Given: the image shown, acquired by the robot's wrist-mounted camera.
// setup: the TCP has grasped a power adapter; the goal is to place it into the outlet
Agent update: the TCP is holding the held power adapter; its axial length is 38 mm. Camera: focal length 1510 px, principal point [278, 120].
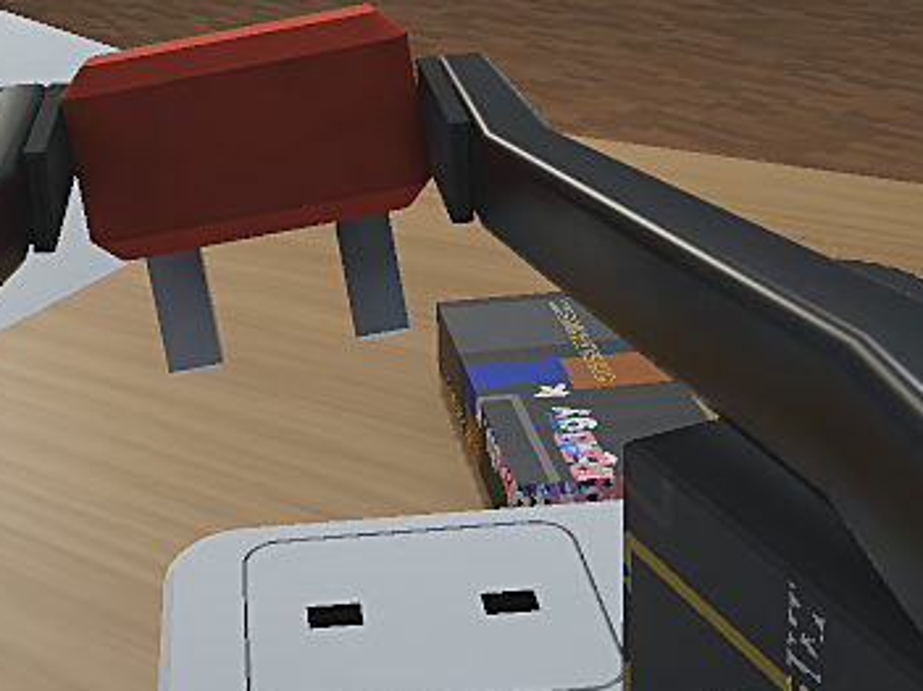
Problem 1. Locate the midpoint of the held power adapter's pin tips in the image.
[289, 349]
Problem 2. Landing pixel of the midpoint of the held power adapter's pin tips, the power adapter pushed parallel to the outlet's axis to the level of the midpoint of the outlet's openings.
[307, 622]
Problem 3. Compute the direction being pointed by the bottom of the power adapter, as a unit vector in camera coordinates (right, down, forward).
[0.19, 0.97, 0.15]
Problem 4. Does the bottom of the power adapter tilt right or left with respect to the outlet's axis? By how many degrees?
7° right
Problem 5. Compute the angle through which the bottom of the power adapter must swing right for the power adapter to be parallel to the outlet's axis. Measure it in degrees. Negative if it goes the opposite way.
-7
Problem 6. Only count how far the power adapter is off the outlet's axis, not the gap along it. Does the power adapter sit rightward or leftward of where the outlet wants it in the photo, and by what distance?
Leftward, 14 mm
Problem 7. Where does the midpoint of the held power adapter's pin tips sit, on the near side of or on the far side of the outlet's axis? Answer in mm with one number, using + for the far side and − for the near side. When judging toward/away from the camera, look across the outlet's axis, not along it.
-2
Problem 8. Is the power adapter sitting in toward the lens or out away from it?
in
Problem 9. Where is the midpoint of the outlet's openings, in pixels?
[422, 608]
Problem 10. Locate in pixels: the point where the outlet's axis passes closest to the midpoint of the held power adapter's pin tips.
[412, 336]
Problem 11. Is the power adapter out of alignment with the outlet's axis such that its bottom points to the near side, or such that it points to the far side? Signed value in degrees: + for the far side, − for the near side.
-8
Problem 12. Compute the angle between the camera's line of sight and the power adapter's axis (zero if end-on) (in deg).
73
